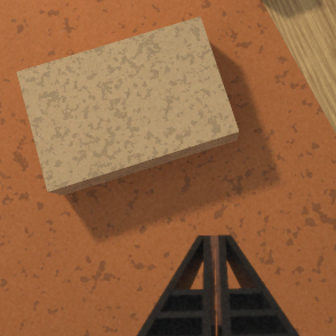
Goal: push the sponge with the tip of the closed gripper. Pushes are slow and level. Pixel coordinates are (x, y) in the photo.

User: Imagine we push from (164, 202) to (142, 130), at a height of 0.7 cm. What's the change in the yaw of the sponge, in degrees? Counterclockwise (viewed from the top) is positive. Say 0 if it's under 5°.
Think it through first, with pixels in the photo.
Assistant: In the photo, it goes mostly up.
The center of mass is at (130, 107).
The push's line passes through the center of mass.
Pushing up, through the center of mass, slides it with almost no turn.
Answer: 0
